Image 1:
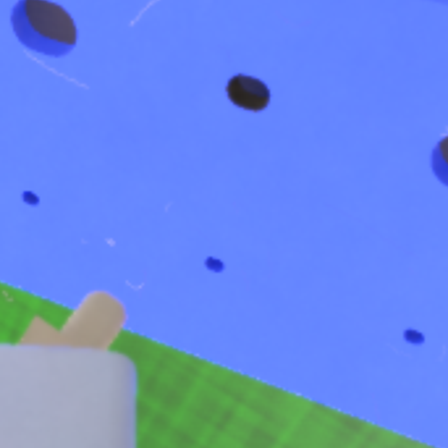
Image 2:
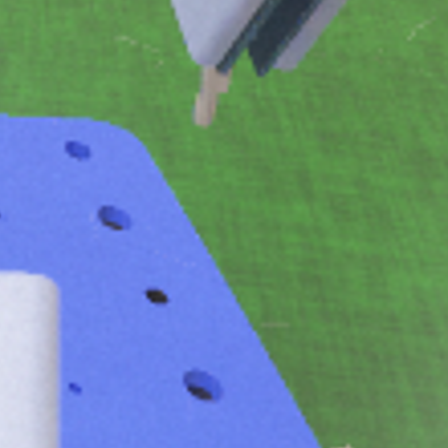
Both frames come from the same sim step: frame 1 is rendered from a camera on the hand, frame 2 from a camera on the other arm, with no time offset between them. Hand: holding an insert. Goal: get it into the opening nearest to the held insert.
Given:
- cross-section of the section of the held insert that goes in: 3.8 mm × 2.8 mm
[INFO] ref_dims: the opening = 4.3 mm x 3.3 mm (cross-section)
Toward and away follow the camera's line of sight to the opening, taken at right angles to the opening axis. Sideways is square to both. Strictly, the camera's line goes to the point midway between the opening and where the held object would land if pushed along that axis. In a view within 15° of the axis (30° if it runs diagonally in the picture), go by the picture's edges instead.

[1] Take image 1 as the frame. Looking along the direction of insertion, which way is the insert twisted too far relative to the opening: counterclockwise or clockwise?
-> clockwise
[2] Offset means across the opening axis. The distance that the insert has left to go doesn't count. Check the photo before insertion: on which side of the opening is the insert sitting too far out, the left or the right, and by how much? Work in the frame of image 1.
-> The right, 2.4 mm
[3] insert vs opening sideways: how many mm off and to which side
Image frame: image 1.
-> 2.4 mm, right
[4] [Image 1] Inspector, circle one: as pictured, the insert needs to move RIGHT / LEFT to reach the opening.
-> Left
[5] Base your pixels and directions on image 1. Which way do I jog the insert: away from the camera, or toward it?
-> toward
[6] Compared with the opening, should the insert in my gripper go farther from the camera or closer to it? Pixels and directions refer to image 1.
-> It should go closer to the camera.
